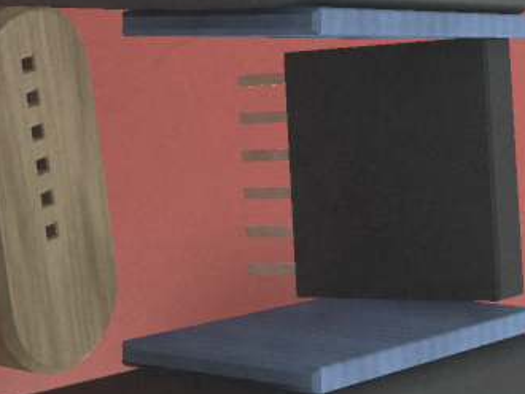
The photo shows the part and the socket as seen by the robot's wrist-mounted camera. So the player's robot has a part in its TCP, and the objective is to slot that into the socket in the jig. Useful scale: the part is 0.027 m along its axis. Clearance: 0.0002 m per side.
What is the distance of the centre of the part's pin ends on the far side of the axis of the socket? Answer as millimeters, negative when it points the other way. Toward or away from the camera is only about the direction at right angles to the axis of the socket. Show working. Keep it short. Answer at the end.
Leading end at x=246, y=174, socket at x=40, y=148
Gap along the axis ≈ 24.7 mm
Pushed straight in, it lands at x=55, y=155
Its miss has a component of 16.1 px away from the camera
Scale that way ≈ 7.17 px/mm
Offset = 16.1 / 7.17 = 2.2 mm
Final answer: +2.2
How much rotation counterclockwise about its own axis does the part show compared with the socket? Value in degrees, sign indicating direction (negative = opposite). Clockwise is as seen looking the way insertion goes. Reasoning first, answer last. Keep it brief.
Across its leading end, its midline runs from x=240, y=75 to x=251, y=274
Matched to the socket, that would run from x=227, y=78 to x=264, y=269
So it's rolled about 13° clockwise
Final answer: -13
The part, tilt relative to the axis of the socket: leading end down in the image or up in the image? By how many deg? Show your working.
Leading end at x=246, y=174
20 mm back along its center line: x=429, y=169
If it were straight, that would be at x=427, y=193
The difference has a component of 24.5 px up in the image
At about 11.6 px/mm, that's 24.5 / 11.6 = 2.1 mm
Its tail end leans asin(2.1 / 20) = 6° that way, so its leading end points down in the image
Final answer: 6° down
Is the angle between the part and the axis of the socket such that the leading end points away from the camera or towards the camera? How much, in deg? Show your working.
If it were straight, the part would be seen about 52° from end-on
It's seen about 52° from end-on
Its tail end leans 52 - 52 = 0°
Final answer: 0°
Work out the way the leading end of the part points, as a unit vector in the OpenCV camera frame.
[-0.84, 0.07, 0.54]
